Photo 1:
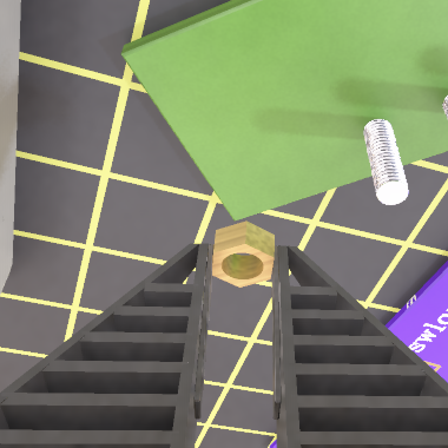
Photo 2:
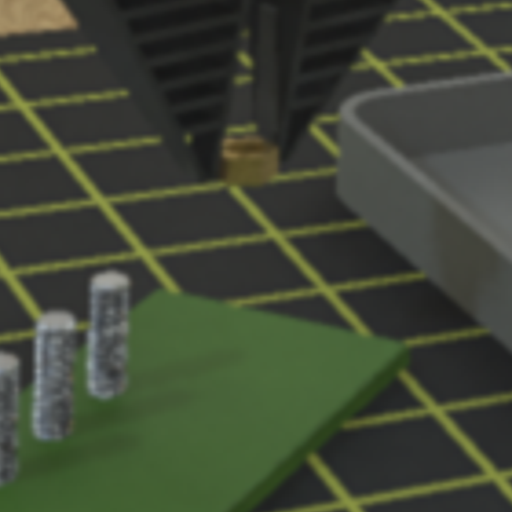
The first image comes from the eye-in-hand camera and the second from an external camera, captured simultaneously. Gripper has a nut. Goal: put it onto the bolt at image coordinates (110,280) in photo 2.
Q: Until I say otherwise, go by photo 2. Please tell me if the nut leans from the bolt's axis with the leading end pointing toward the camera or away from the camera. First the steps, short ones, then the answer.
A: If it were straight, the nut would be seen about 67° from end-on
It's seen about 70° from end-on
Its rear end leans 70 - 67 = 3° away from the camera, so its leading end points toward the camera
Final answer: Toward
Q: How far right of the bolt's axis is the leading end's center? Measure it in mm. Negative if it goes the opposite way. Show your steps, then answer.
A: Leading end at (243,176), bolt at (110,280)
Gap along the axis ≈ 11.1 mm
Pushed straight on, it lands at (240,237)
Its miss has a component of 128.3 px right
Scale that way ≈ 6.22 px/mm
Offset = 128.3 / 6.22 = 20.6 mm
Final answer: 20.6
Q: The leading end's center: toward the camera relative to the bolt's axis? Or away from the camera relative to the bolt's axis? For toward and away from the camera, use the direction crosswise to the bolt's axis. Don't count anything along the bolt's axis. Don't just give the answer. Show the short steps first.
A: Photo 2: leading end at (243,176), bolt at (110,280)
Photo 1: leading end at (244,242), bolt at (392,193)
Let g be the gap along the axis, d the offset away from photo 2's camera, and s the offset to the right in photo 2
s ≈ 20.6 mm
In photo 2 it looks 16.9 mm out along the axis: 0.91 g + 0.42 d - 0.01 s = 16.9
In photo 1 it looks -25.6 mm across the axis (right is positive): -0.82 d - 0.58 s = -25.6
Solving: g = 11.1 mm, d = 16.6 mm
Final answer: Away
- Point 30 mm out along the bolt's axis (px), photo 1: (425,335)
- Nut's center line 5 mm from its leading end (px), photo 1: (242,266)
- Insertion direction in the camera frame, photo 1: [-0.03, -0.62, 0.78]
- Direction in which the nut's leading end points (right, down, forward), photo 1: [-0.01, -0.65, 0.76]
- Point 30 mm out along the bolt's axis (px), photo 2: (116,107)
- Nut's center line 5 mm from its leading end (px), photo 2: (244,148)
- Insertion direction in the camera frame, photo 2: [-0.10, 0.96, 0.26]
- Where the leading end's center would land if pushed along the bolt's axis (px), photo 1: (245,196)
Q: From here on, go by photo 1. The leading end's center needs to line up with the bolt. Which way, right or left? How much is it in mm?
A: Right, 26.5 mm
